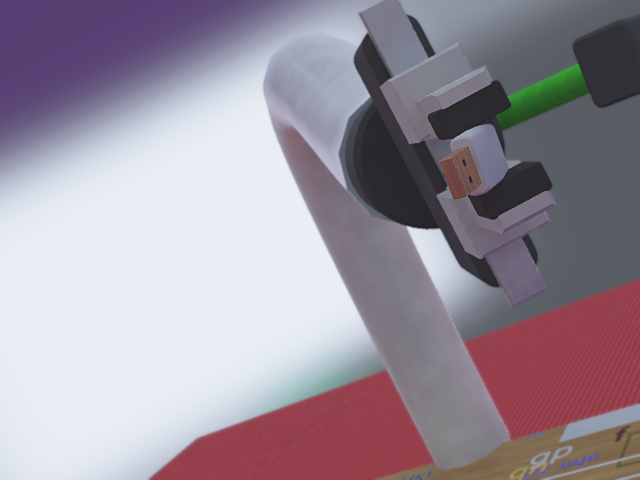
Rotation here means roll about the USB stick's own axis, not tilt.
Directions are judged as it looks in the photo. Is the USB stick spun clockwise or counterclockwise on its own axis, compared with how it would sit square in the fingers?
Clockwise
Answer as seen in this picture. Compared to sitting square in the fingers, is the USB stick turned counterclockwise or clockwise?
Clockwise
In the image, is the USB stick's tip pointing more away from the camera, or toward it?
Toward
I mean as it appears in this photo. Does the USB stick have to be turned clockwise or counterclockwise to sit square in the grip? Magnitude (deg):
Counterclockwise, 8 deg
